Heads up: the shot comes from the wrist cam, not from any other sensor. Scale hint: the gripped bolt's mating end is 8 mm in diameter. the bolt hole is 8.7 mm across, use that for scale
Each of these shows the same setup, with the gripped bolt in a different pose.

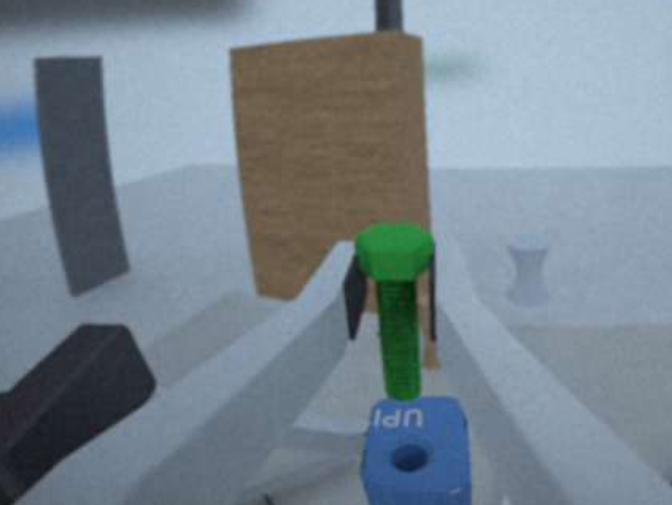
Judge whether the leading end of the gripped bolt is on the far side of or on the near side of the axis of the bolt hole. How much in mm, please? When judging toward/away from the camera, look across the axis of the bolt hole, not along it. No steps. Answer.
4.9 mm to the far side
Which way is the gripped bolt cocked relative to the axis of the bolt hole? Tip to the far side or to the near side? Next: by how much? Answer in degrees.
2 degrees to the near side
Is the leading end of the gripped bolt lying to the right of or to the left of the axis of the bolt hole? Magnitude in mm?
1.1 mm right
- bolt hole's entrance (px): (408, 454)

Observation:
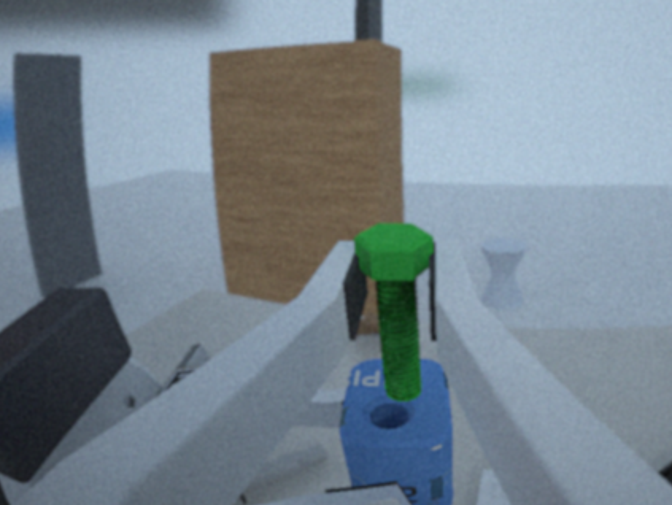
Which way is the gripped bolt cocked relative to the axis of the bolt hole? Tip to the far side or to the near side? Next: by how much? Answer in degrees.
0 degrees
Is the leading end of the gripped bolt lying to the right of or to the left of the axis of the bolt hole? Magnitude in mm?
3.6 mm right
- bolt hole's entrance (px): (388, 411)

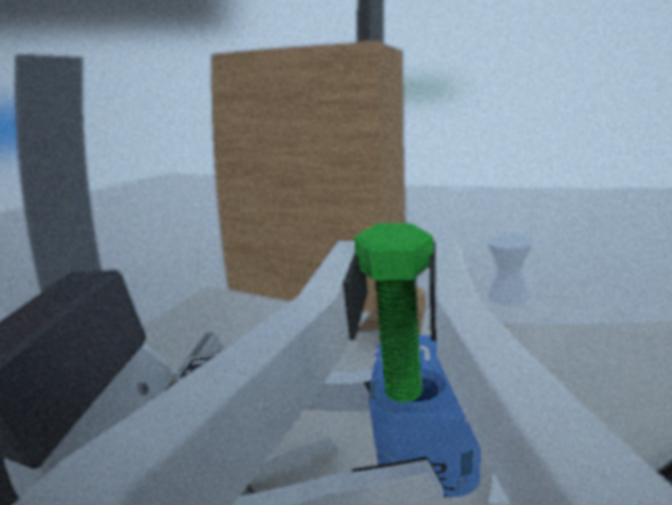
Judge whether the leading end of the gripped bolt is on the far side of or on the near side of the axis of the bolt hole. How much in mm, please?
2.5 mm to the near side
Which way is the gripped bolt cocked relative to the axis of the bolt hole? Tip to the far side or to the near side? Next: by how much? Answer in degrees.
0 degrees
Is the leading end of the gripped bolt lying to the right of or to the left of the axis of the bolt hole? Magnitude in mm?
3.3 mm left
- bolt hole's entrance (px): (418, 384)

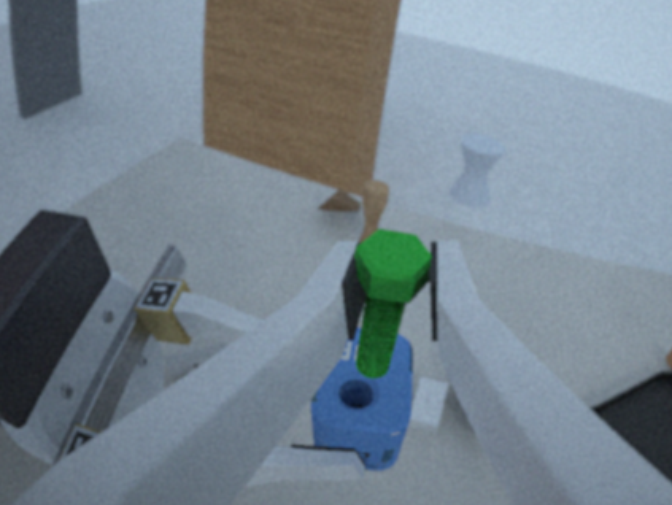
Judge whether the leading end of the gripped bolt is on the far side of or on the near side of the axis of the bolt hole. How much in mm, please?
1.7 mm to the far side
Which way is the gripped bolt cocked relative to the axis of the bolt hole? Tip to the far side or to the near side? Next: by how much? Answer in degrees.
1 degree to the near side
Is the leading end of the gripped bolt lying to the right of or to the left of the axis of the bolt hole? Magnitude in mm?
2.9 mm right
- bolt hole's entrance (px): (356, 391)

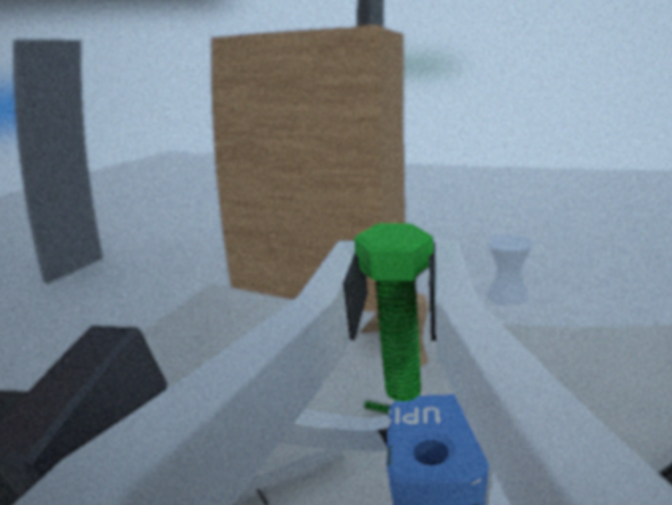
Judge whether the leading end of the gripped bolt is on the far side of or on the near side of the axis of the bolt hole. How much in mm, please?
0.8 mm to the near side
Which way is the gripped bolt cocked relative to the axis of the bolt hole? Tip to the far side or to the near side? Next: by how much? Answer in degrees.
3 degrees to the near side
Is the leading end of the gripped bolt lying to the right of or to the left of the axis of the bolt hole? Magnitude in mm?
5.3 mm left
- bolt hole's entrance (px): (430, 448)

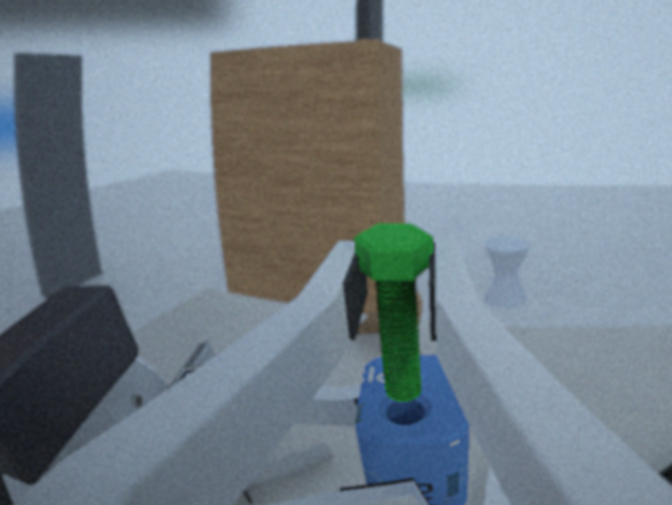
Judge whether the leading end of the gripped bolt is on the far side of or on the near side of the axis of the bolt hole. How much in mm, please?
0.0 mm
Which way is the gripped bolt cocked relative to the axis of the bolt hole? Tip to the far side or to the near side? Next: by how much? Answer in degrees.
0 degrees
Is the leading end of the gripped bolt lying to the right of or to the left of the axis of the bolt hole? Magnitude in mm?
0.0 mm
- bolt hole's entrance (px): (405, 407)

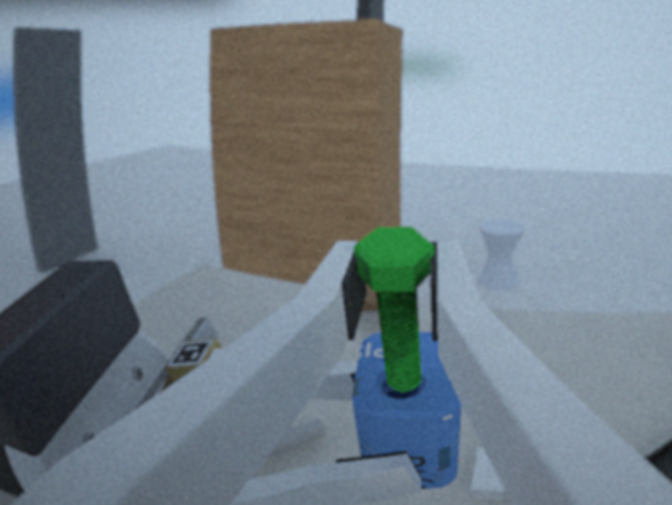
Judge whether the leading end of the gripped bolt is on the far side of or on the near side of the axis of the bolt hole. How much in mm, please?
1.5 mm to the near side
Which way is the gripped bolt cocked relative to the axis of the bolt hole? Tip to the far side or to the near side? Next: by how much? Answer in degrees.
7 degrees to the far side
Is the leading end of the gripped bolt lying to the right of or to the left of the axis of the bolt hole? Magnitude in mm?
0.9 mm right
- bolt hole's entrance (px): (400, 382)

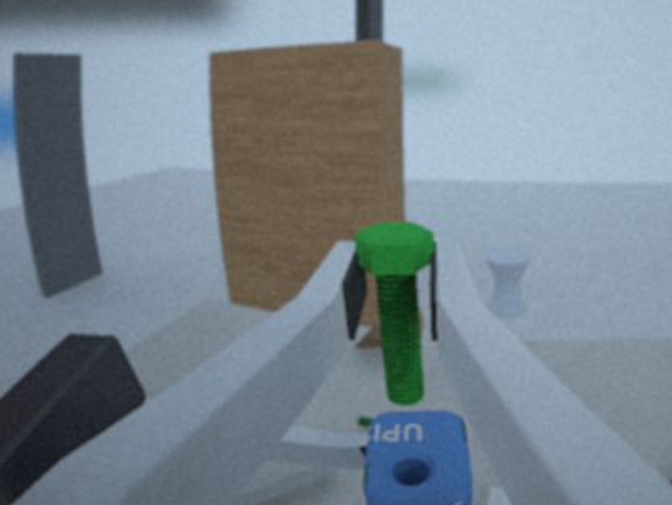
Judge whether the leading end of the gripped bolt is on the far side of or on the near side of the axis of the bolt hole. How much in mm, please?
3.8 mm to the far side
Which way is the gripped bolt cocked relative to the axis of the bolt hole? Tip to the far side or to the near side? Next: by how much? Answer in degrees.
5 degrees to the near side
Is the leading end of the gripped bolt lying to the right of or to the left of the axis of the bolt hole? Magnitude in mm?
0.4 mm right
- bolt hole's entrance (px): (410, 468)
